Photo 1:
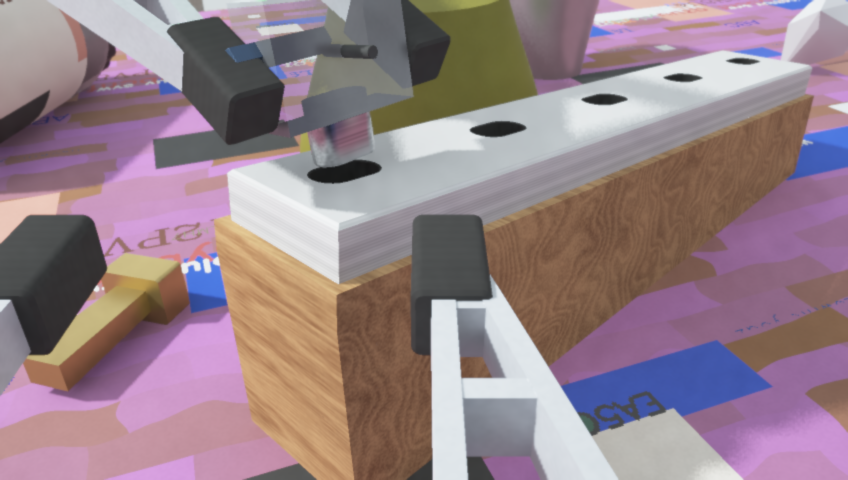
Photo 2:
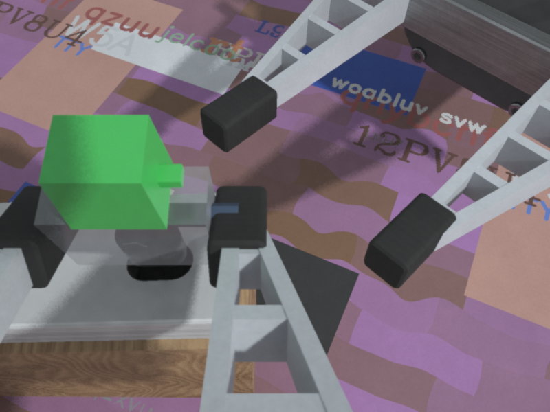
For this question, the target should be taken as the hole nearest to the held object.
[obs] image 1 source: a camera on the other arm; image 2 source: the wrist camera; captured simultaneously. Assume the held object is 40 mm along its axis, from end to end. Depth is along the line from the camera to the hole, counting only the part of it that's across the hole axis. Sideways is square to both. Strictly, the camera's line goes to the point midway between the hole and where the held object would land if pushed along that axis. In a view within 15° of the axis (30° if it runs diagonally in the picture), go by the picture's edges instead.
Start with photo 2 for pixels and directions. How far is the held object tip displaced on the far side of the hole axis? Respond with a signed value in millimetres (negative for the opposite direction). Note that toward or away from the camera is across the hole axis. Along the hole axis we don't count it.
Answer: 0.2
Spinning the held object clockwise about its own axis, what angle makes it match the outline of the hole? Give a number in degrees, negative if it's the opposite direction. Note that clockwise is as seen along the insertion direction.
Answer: 0.0
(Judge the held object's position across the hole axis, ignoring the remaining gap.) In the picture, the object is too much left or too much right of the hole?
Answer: Too much right
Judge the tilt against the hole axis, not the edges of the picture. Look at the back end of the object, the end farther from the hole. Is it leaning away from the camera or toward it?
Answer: Toward it
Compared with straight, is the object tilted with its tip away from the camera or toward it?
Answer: It's tilted with its tip away from the camera.
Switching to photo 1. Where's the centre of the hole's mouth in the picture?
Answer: (345,171)
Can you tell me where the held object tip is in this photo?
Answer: (345,156)
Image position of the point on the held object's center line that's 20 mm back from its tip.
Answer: (322,30)
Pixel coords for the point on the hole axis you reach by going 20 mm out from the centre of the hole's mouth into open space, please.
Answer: (343,48)
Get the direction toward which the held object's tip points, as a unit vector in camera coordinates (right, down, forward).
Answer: [0.12, 0.91, 0.40]
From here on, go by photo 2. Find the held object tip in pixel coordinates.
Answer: (158,252)
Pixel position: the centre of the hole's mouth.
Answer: (159,261)
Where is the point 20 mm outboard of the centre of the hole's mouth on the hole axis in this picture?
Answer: (126,208)
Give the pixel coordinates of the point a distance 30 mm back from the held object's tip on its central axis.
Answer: (116,182)
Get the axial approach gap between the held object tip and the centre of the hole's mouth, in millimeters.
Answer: 2.7 mm
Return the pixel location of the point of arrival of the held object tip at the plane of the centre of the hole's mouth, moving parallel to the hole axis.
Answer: (162,259)
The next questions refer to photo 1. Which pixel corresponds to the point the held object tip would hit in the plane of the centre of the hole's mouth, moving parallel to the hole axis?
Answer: (345,172)
